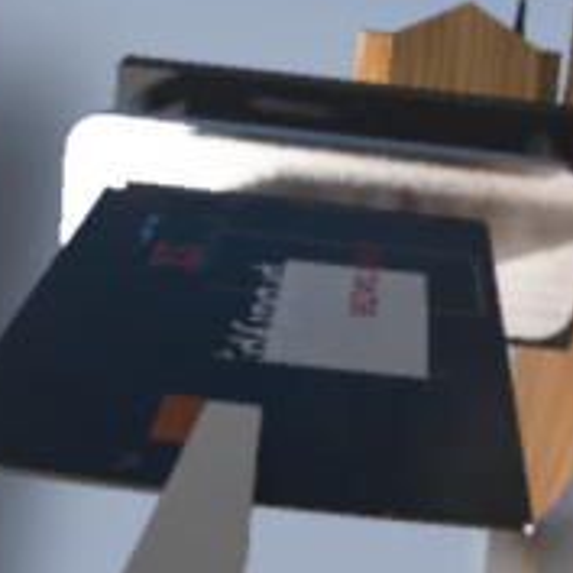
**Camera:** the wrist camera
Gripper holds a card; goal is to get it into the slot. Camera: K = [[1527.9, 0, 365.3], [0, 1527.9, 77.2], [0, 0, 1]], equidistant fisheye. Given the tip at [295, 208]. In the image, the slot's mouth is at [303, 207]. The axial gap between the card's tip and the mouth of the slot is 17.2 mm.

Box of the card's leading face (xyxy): [114, 185, 478, 230]
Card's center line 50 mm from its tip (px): [261, 343]
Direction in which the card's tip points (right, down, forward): [0.03, -0.21, 0.98]
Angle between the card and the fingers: 0°
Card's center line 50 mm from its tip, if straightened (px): [245, 341]
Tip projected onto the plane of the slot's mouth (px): [307, 175]
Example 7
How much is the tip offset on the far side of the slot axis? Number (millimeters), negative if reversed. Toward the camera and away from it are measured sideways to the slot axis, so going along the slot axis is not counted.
-5.0
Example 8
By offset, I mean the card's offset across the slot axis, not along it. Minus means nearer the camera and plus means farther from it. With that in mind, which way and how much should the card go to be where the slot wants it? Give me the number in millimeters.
+5.0 mm
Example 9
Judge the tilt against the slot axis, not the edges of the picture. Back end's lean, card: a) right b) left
a
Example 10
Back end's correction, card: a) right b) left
b
